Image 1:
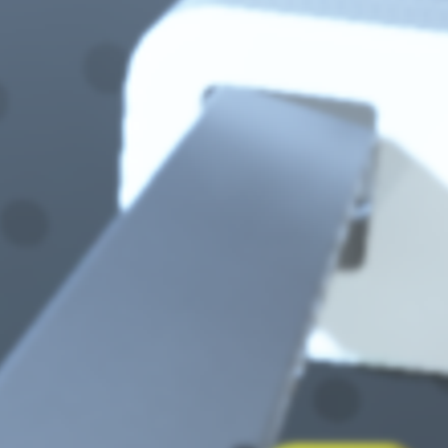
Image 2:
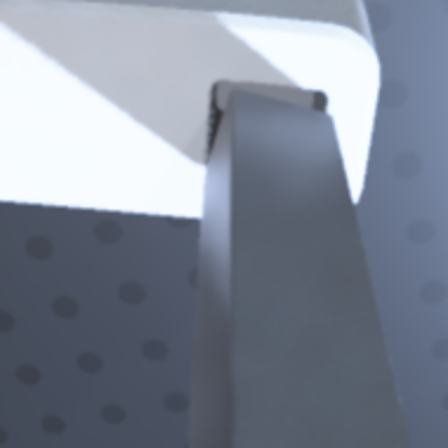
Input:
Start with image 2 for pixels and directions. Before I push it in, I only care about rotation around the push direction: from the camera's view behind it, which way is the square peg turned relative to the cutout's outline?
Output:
Clockwise
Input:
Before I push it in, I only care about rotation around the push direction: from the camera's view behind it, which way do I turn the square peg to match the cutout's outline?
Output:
Counterclockwise
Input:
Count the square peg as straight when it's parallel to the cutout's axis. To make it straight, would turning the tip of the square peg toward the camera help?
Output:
Yes
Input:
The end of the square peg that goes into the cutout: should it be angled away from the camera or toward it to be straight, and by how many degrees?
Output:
Toward the camera, 2°
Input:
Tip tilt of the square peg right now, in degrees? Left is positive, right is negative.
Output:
+3°
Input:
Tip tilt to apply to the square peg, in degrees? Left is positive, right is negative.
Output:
-3°
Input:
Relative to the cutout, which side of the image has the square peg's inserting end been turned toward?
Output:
Left
